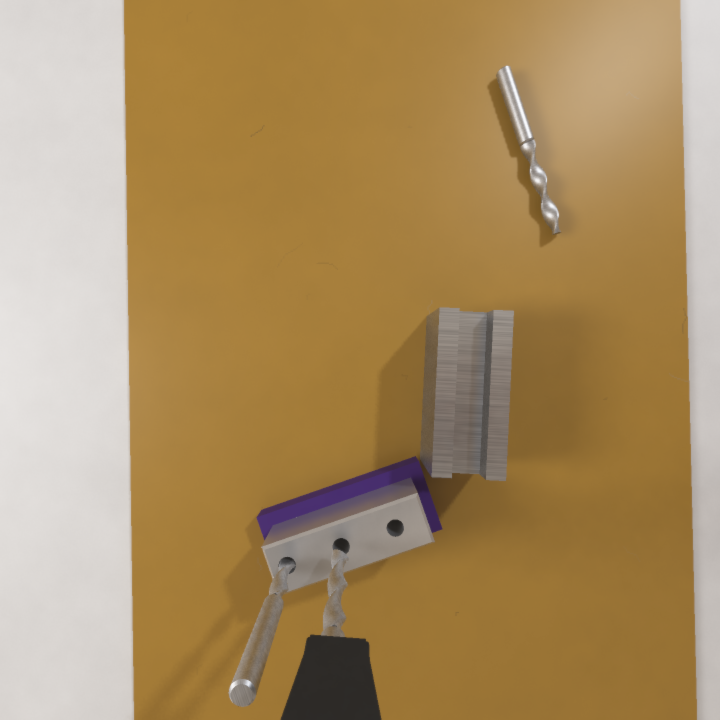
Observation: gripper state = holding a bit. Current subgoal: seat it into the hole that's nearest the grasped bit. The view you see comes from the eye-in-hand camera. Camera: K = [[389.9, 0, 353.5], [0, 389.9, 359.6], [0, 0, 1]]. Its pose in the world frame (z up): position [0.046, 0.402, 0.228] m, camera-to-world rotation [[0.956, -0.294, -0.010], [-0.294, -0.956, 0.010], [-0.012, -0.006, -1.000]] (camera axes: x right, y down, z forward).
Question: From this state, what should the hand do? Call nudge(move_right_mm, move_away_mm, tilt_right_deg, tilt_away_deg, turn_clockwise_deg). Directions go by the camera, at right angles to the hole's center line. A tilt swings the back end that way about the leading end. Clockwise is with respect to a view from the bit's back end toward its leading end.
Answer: nudge(0.0, 0.0, 0, 0, 0)

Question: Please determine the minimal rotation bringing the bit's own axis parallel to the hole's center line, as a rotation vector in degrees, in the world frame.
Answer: [0, 0, 0]

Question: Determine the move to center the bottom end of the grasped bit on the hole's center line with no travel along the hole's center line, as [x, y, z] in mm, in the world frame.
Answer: [0.0, 0.0, 0.0]

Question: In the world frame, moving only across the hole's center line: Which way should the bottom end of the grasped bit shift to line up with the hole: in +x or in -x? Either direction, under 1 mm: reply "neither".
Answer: neither

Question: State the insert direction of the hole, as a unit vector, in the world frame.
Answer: [0.00, 0.00, -1.00]
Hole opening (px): (341, 546)
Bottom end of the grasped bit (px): (340, 554)
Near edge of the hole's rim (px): (342, 538)
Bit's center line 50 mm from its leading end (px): (333, 628)
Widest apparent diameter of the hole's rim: 17 px
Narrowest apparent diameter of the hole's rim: 17 px
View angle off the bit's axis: 26.3°
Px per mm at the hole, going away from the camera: 2.1
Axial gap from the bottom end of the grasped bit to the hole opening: 0.008 m
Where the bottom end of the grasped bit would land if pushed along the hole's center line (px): (341, 546)
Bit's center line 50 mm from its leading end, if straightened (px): (333, 628)
